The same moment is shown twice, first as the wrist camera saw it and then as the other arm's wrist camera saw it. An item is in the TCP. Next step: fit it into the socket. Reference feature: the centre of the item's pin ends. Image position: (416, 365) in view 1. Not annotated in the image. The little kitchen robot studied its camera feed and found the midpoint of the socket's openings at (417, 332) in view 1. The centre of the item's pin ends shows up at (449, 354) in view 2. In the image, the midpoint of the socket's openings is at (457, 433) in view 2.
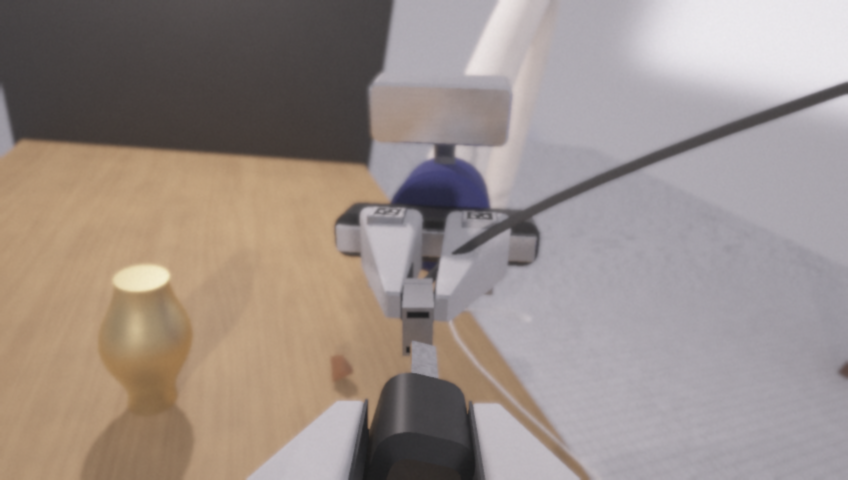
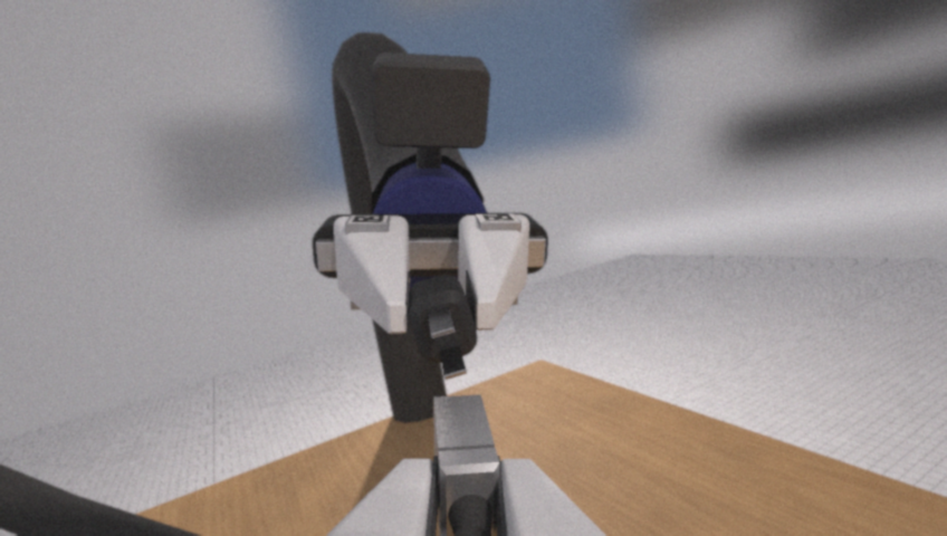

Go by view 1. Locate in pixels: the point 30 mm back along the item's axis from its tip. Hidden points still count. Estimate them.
(416, 455)
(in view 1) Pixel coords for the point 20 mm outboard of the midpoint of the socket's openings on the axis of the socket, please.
(417, 369)
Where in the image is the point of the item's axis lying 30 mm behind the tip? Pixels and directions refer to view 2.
(441, 315)
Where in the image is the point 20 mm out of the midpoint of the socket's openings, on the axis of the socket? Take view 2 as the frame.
(450, 388)
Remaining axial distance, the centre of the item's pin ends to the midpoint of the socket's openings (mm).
27.3 mm
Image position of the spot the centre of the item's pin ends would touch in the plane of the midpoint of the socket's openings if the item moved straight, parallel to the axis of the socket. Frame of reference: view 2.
(458, 407)
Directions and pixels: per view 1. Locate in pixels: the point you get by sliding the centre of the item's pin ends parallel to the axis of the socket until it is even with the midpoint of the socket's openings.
(417, 315)
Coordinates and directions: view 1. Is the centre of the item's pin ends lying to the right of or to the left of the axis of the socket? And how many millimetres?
left, 0.3 mm
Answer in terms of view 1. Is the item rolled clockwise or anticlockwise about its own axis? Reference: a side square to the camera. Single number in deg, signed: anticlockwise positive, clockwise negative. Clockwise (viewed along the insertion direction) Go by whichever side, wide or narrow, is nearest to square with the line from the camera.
-16
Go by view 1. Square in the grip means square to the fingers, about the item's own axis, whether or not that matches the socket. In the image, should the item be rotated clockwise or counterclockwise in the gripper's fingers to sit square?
counterclockwise
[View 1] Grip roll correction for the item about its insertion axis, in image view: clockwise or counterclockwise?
counterclockwise
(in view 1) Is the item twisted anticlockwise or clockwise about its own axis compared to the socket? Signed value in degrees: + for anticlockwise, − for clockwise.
-15
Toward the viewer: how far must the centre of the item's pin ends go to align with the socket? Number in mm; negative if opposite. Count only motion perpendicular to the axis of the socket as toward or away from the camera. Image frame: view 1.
-6.1
